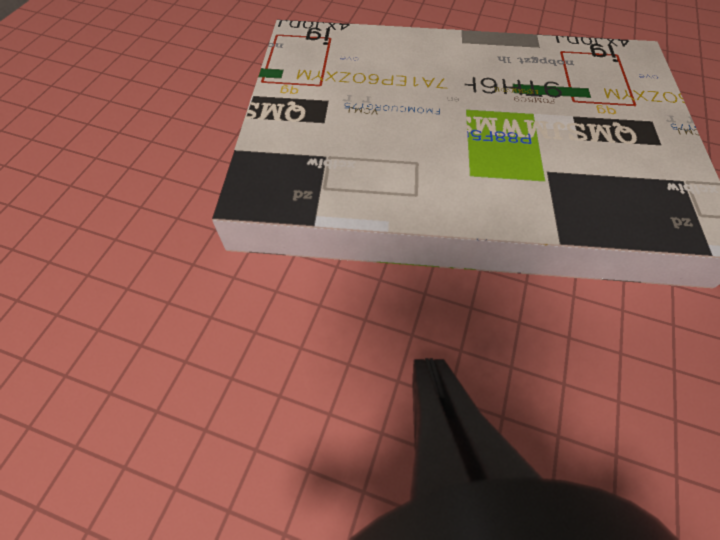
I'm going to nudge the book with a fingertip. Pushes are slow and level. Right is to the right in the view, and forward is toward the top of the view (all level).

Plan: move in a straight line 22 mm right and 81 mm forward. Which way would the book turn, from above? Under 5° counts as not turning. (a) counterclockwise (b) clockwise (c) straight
c
